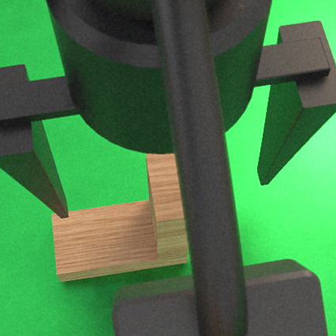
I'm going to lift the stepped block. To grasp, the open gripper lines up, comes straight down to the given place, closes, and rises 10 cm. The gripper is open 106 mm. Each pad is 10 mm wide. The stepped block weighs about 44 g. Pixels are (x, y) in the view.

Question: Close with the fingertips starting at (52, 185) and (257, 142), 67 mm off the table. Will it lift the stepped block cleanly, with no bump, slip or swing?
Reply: Yes.
